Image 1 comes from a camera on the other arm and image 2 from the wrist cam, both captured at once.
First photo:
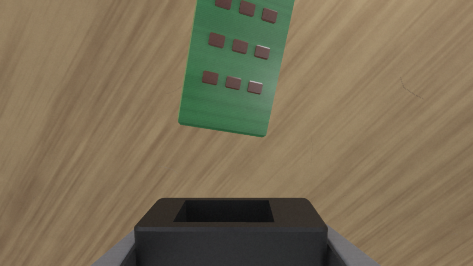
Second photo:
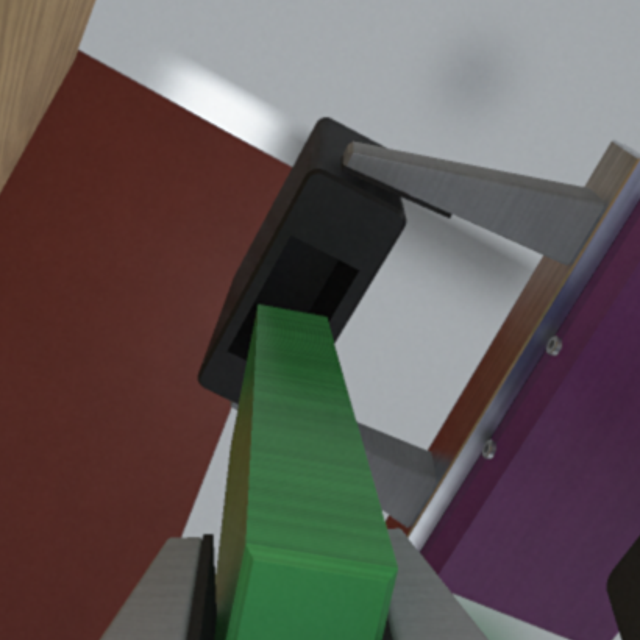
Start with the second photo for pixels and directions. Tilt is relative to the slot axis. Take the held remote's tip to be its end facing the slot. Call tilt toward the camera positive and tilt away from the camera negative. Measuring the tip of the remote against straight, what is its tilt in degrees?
-11°

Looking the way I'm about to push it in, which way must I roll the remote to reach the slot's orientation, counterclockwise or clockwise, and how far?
Clockwise, 16°.

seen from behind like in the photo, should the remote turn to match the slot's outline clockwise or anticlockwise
clockwise

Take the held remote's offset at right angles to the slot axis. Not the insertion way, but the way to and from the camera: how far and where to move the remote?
1 mm closer to the camera

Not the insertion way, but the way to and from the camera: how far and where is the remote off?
1 mm too far from the camera

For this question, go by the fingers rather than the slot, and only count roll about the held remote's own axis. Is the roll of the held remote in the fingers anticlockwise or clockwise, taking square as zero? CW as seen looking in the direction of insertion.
Clockwise
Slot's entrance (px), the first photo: (225, 210)
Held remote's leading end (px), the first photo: (219, 128)
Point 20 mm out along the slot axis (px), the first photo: (224, 160)
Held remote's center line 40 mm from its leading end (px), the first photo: (240, 18)
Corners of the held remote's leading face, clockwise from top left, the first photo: (179, 120), (251, 131), (262, 137), (180, 124)
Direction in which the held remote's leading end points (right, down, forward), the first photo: [-0.19, 0.97, 0.13]
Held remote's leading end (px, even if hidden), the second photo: (278, 380)
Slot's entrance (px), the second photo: (291, 311)
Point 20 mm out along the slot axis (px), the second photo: (285, 348)
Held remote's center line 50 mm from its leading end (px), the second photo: (282, 492)
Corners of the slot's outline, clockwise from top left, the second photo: (290, 235), (359, 270), (292, 383), (226, 351)
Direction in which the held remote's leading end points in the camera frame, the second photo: [-0.04, -0.15, 0.99]
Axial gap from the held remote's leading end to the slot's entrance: 32 mm
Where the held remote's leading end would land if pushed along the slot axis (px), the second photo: (289, 316)
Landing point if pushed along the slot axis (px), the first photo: (221, 209)

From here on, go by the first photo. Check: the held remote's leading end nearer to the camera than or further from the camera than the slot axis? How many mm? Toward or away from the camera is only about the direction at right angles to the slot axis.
0 mm

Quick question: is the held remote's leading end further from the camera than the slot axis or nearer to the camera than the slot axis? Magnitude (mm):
0 mm
